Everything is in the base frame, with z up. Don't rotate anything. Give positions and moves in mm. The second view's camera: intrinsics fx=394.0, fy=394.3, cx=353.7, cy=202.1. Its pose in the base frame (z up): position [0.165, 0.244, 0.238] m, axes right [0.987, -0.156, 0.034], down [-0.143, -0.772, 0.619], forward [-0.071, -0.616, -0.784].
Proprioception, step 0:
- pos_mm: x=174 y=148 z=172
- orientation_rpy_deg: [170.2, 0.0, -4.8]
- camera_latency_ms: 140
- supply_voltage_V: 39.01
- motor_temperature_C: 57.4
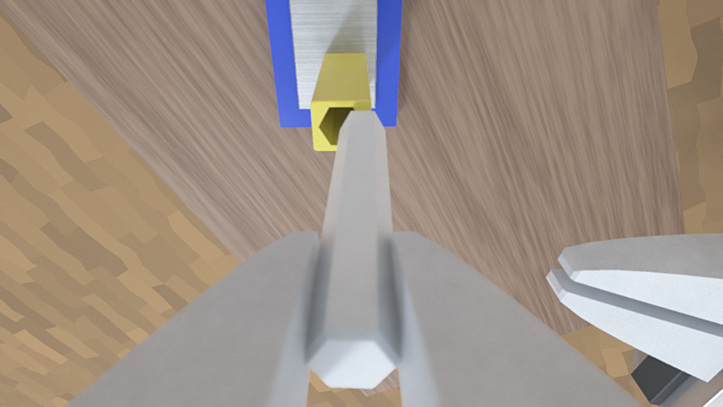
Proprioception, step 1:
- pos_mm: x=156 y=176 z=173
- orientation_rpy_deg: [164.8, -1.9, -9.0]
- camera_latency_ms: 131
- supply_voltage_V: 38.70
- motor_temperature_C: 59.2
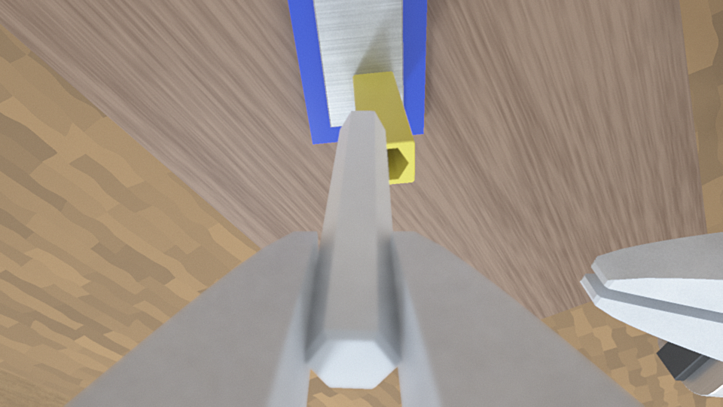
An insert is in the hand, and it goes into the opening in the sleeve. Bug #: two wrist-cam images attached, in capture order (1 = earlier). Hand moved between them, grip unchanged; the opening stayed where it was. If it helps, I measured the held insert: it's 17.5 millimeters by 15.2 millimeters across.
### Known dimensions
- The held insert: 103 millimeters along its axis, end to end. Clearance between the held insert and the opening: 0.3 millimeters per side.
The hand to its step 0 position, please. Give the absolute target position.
x=174 y=148 z=172

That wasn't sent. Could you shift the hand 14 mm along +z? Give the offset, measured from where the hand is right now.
x=0 y=0 z=14

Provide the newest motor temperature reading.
59.2 C
